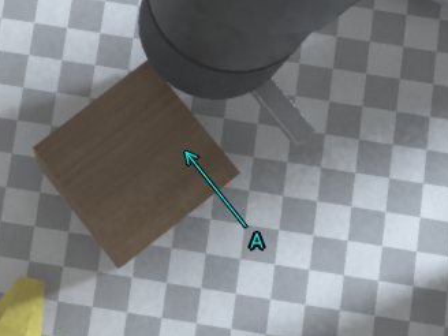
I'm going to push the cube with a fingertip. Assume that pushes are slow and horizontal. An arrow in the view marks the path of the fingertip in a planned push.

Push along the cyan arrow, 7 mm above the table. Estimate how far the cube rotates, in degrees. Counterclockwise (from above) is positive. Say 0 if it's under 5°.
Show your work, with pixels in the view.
The push goes from [245, 226] to [185, 152].
In the view, it goes mostly up.
The center of mass is at [132, 169]. Projected to the push's height, it's at [129, 175].
The push's line passes right of the center of mass.
Pushing up, right of the center of mass, turns it counterclockwise.
Answer: 32
